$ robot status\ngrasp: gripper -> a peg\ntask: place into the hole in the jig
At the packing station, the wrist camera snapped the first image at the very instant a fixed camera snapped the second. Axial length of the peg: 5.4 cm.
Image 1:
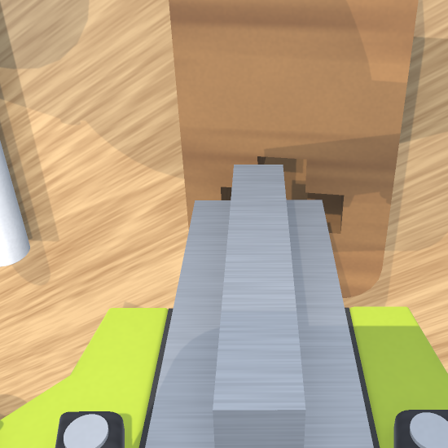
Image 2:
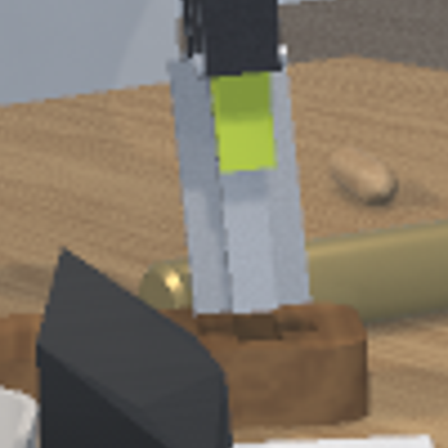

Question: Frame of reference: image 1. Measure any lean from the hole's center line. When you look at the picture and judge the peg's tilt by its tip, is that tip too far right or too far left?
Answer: The tip is too far left.

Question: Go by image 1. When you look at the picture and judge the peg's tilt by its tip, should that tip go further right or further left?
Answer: The tip should go further right.

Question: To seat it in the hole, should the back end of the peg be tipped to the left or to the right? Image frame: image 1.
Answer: left

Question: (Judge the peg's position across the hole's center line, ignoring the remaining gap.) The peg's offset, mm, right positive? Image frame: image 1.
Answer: -4.1 mm

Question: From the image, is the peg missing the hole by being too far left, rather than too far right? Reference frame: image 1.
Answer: Yes

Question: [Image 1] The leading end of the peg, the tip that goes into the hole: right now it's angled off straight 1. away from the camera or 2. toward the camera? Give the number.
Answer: 1
